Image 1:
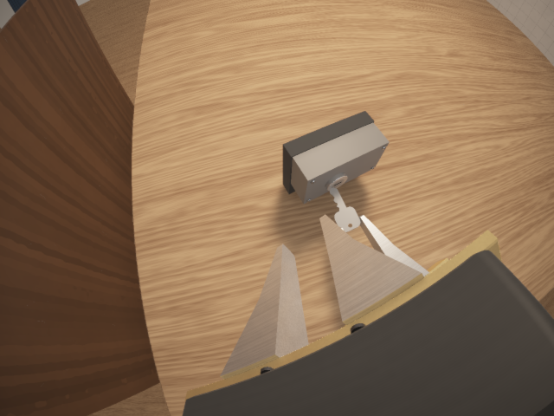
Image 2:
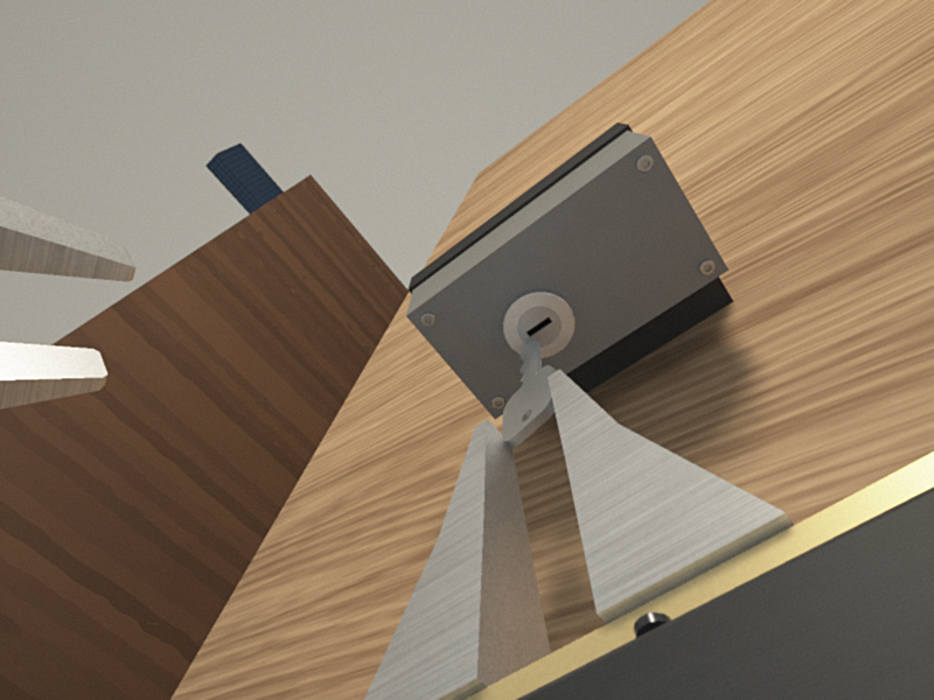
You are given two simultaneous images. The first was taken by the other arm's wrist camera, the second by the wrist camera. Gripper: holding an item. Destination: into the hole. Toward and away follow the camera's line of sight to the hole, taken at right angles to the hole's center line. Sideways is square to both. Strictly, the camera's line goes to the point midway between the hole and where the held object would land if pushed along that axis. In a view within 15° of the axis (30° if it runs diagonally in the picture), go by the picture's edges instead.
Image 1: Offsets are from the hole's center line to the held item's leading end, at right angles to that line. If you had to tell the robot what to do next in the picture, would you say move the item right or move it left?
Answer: I'd say move it right.

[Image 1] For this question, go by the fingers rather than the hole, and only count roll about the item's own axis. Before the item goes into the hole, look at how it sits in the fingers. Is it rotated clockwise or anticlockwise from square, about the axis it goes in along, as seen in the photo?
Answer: It's rotated anticlockwise from square.

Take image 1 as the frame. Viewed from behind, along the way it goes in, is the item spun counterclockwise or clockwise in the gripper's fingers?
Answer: counterclockwise

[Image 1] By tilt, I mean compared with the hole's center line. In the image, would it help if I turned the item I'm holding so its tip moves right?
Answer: No

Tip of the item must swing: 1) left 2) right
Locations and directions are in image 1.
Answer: 1

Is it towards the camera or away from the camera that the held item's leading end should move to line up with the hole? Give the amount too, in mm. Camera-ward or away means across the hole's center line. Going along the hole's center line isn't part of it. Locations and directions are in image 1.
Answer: towards, 1 mm

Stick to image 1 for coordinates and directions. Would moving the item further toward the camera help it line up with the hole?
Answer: Yes

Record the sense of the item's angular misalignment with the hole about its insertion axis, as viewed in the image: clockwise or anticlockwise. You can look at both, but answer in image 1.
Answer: anticlockwise

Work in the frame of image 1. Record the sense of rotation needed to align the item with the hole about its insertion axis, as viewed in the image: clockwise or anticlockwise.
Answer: clockwise
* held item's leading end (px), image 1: [331, 188]
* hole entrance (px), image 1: [337, 183]
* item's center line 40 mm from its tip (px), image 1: [349, 224]
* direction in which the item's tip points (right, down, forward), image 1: [-0.36, -0.87, 0.34]
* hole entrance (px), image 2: [539, 326]
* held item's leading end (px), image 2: [529, 345]
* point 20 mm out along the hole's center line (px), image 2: [546, 352]
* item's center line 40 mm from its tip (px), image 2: [530, 415]
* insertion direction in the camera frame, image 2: [0.00, -0.42, 0.91]
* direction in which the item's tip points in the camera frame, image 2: [0.09, -0.49, 0.87]
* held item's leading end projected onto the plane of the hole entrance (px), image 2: [529, 345]
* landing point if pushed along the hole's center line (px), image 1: [331, 188]
